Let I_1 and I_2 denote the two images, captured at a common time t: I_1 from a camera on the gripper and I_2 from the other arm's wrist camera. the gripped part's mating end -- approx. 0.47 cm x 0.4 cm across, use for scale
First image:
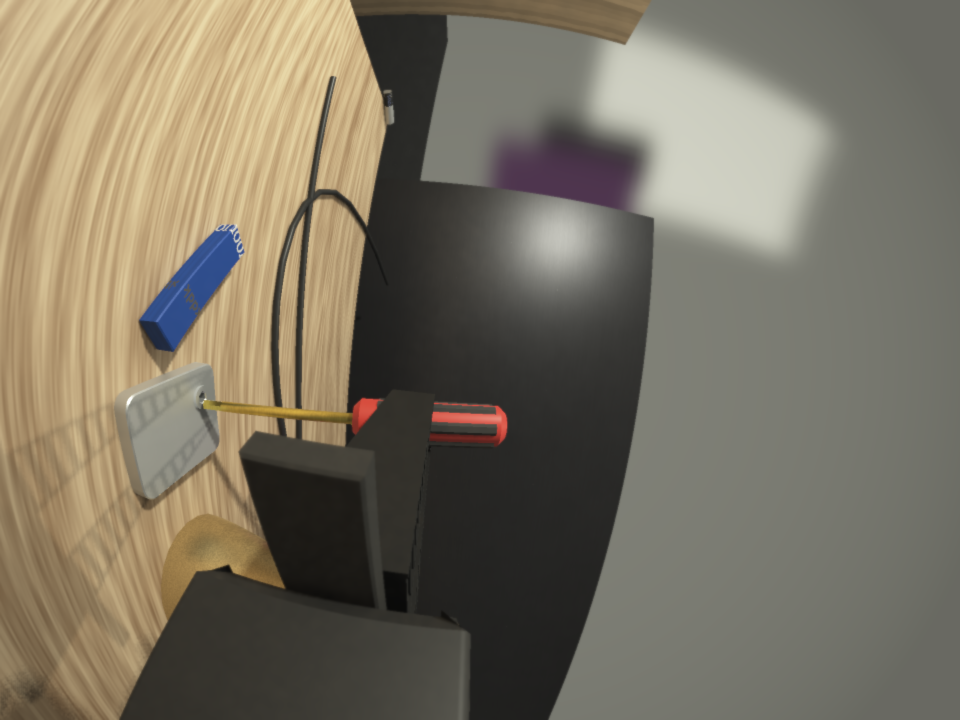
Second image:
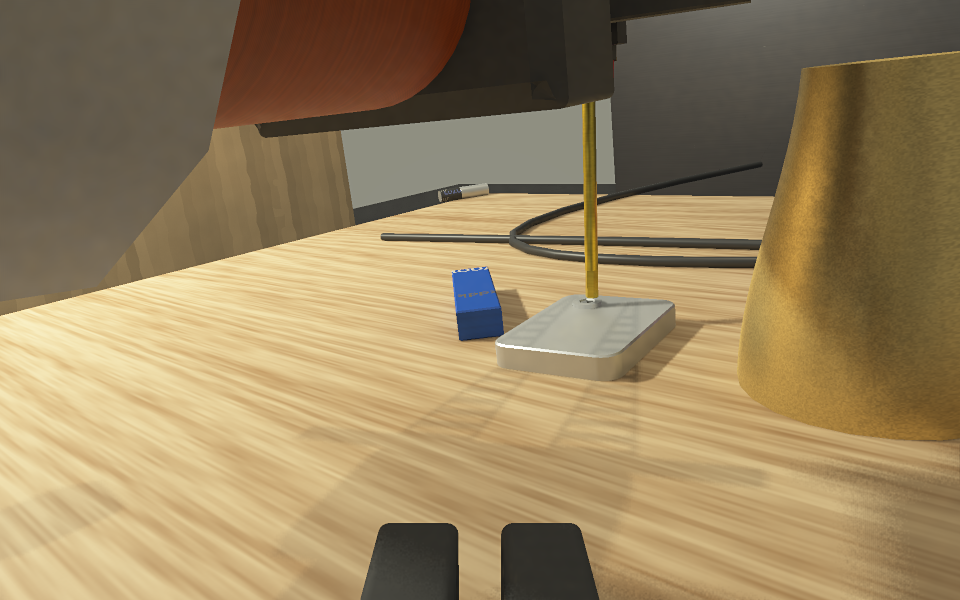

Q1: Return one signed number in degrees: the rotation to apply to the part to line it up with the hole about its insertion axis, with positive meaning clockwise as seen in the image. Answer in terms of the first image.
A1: 10
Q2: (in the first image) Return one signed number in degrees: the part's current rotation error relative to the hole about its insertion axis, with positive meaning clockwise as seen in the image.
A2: -10
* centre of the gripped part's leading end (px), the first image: [204, 404]
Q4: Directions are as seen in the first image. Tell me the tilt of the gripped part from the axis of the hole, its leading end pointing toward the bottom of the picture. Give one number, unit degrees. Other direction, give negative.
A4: 4
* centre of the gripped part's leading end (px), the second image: [592, 297]
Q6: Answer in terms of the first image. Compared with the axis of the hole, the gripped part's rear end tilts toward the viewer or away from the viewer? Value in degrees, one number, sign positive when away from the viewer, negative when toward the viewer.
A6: 7
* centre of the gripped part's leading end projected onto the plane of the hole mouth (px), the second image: [592, 301]
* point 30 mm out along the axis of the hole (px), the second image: [581, 219]
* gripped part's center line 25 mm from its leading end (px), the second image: [590, 228]
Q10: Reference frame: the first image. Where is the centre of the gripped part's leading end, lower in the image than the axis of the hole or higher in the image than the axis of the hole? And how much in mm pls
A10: 2.7 mm lower
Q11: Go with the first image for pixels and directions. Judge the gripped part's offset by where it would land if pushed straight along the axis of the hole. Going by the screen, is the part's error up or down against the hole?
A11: The error is down on the screen.
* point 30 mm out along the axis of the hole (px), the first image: [255, 407]
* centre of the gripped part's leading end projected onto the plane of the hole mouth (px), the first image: [202, 403]
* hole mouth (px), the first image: [202, 397]
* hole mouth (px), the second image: [587, 300]
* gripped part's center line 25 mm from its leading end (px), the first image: [251, 409]
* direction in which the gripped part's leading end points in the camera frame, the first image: [-0.98, -0.07, -0.18]
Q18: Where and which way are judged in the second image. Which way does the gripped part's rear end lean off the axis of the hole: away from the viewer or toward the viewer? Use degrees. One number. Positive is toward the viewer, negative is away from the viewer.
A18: -7
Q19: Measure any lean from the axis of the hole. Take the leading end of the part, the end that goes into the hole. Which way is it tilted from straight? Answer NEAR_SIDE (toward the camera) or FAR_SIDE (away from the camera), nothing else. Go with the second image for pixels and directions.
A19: NEAR_SIDE
